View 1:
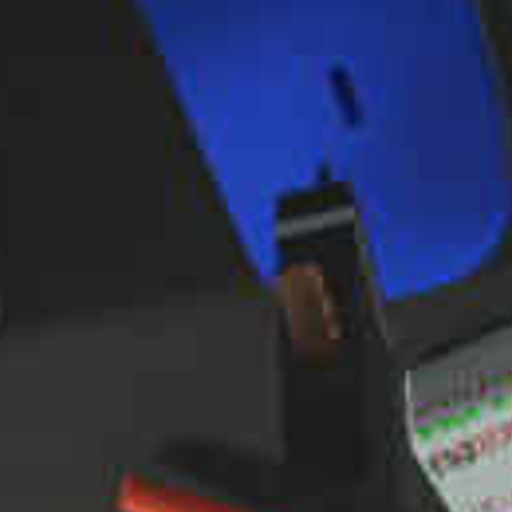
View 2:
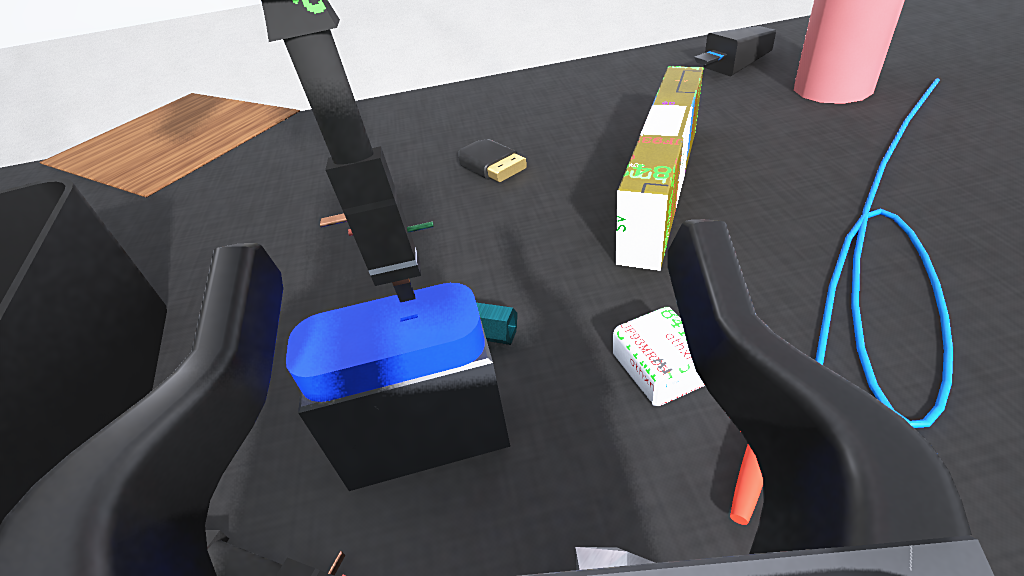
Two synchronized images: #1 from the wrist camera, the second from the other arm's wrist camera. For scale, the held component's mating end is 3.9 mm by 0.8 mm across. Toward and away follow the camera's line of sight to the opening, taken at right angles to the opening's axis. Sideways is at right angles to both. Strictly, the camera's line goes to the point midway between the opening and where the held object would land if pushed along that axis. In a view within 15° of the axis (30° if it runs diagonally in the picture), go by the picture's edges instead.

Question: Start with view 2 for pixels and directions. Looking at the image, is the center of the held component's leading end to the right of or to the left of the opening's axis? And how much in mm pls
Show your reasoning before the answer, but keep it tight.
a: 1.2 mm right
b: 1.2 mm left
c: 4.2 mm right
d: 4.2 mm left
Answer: Tip at (408, 299), opening at (409, 317)
Gap along the axis ≈ 7.7 mm
Pushed straight in, it lands at (415, 321)
Its miss has a component of 4.7 px to the right
Scale that way ≈ 4.0 px/mm
Offset = 4.7 / 4.0 = 1.2 mm
Answer: a

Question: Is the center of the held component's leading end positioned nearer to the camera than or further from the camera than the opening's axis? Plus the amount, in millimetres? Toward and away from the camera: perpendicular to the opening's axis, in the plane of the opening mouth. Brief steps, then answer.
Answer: View 2: tip at (408, 299), opening at (409, 317)
View 1: tip at (329, 187), opening at (345, 96)
Let g be the gap along the axis, d the offset away from view 2's camera, and s the offset to the right in view 2
s ≈ 1.2 mm
In view 2 it looks 4.2 mm out along the axis: 0.74 g + 0.67 d = 4.2
In view 1 it looks -1.6 mm across the axis (right is positive): 0.92 d + 0.39 s = -1.6
Solving: g = 7.7 mm, d = -2.2 mm
Answer: nearer, 2.2 mm

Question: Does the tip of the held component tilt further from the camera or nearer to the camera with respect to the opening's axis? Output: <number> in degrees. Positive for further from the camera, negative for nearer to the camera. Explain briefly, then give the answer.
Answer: Tip at (408, 299)
50 mm back along its center line: (331, 99)
If it were straight, that would be at (341, 99)
The difference has a component of 2.5 px further from the camera
At about 1.92 px/mm, that's 2.5 / 1.92 = 1.3 mm
Its tail end leans asin(1.3 / 50) = 1° that way, so its tip points nearer to the camera
Answer: -1

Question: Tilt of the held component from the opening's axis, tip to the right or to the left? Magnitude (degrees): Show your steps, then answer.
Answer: Tip at (408, 299)
50 mm back along its center line: (331, 99)
If it were straight, that would be at (341, 99)
The difference has a component of 9.1 px to the left
At about 5.63 px/mm, that's 9.1 / 5.63 = 1.6 mm
Its tail end leans asin(1.6 / 50) = 2° that way, so its tip points to the right
Answer: right, 2°
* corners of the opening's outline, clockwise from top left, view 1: (327, 70), (344, 65), (363, 122), (346, 127)
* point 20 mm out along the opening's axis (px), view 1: (354, 274)
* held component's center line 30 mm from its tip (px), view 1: (345, 465)
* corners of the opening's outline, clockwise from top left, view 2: (400, 318), (417, 314), (417, 317), (400, 321)
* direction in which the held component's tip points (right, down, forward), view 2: [0.15, 0.75, 0.65]
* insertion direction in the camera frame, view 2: [0.11, 0.74, 0.66]
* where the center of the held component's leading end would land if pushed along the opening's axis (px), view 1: (326, 122)

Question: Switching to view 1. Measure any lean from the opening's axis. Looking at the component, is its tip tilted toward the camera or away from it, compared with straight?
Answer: away

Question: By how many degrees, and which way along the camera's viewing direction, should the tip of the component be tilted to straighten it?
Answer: 2° toward the camera
